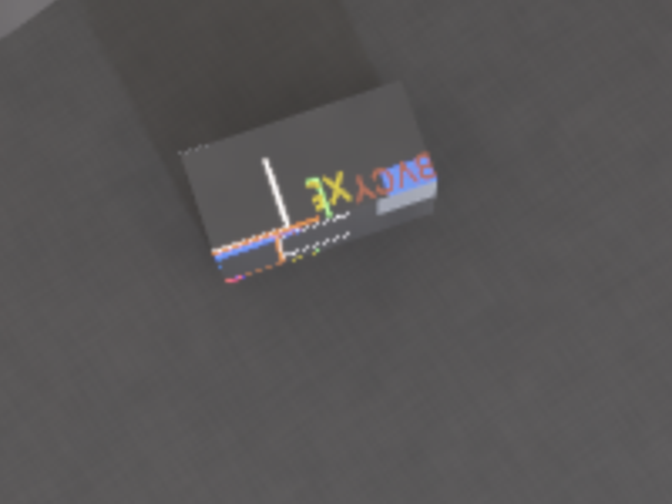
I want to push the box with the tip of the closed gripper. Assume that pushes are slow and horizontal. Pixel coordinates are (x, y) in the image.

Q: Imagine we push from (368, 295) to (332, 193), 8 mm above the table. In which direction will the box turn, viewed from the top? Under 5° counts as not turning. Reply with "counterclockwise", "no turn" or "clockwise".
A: counterclockwise
